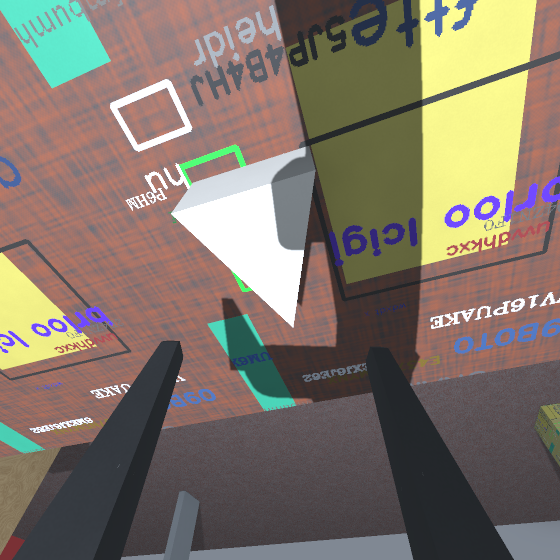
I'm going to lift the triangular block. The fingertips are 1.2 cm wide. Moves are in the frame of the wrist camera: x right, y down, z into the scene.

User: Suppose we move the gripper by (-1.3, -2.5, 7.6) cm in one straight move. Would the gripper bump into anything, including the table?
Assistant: Yes.

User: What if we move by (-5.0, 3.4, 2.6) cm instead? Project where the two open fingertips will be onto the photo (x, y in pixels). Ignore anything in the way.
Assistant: (103, 401) and (260, 405)

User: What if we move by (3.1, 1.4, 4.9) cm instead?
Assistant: (257, 354) and (394, 358)

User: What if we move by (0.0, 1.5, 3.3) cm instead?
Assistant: (200, 361) and (351, 365)

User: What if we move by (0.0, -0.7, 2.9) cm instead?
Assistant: (198, 322) and (352, 327)
